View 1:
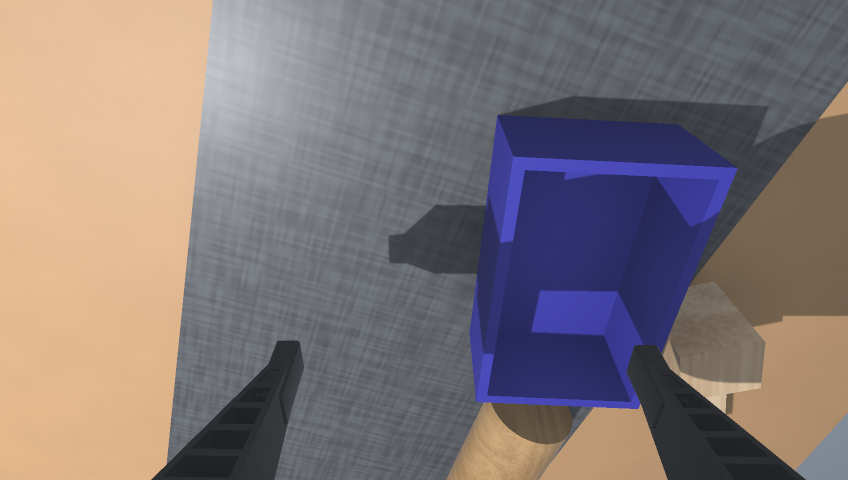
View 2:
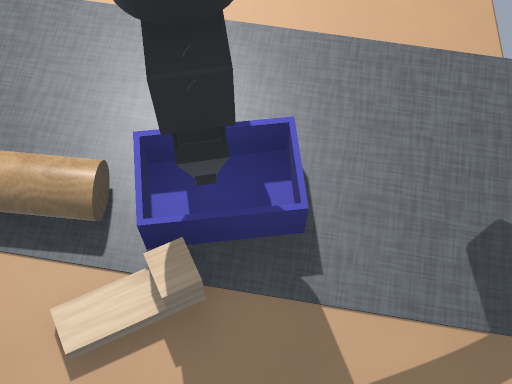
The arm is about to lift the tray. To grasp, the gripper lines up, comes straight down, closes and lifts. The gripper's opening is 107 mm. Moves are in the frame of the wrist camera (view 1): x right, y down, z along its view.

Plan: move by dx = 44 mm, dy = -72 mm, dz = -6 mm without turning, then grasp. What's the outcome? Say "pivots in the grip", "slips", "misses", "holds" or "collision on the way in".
holds

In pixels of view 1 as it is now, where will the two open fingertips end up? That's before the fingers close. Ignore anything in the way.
[437, 131] and [777, 134]

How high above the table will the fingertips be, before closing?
25 mm

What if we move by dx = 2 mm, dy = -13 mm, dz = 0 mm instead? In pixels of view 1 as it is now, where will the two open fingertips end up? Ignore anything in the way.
[307, 313] and [634, 317]

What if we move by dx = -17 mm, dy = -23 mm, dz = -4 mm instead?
[247, 286] and [582, 290]

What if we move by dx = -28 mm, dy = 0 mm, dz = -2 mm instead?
[214, 356] and [545, 360]
